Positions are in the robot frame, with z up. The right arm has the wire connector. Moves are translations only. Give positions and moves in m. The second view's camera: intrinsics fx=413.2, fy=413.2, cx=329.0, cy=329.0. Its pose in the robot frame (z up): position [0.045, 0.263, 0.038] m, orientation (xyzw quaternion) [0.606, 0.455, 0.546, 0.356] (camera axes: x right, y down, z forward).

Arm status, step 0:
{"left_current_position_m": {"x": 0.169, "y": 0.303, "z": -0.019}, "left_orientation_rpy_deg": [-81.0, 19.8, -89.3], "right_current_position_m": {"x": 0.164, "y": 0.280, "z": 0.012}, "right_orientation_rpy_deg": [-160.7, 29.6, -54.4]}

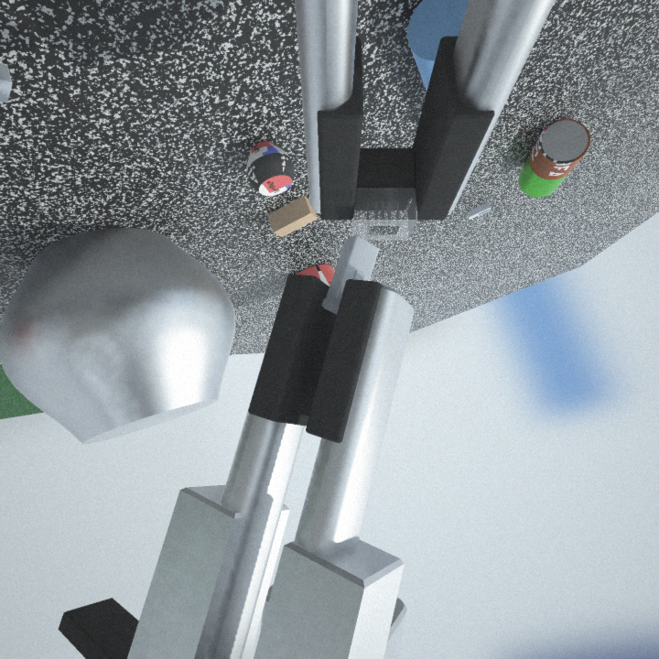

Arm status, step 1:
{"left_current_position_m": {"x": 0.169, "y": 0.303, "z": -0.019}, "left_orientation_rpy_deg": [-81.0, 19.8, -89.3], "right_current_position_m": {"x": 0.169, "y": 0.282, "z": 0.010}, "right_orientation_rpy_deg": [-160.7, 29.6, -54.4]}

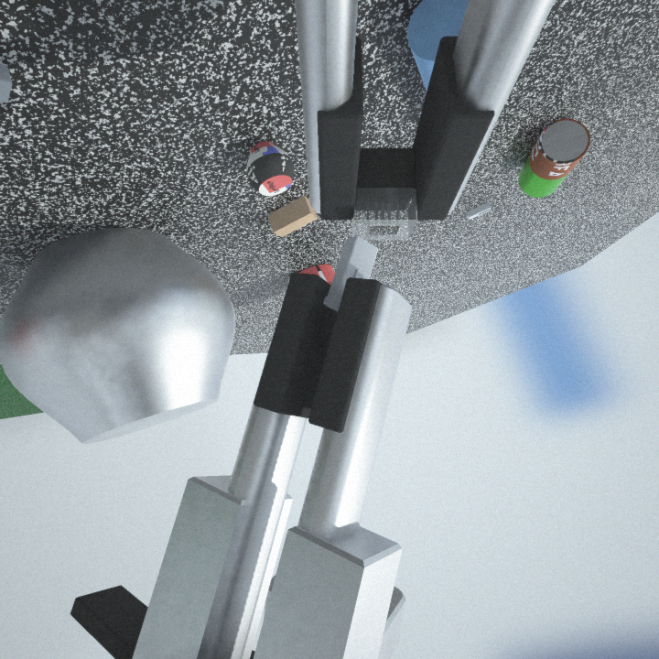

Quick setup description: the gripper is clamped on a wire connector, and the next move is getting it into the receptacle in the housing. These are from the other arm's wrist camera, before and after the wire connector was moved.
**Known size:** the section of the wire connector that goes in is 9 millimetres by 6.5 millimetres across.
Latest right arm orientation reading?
[-160.7, 29.6, -54.4]
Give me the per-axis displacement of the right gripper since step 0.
{"x": 0.005, "y": 0.002, "z": -0.002}
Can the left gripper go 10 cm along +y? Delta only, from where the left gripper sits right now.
{"x": 0.000, "y": 0.100, "z": 0.000}
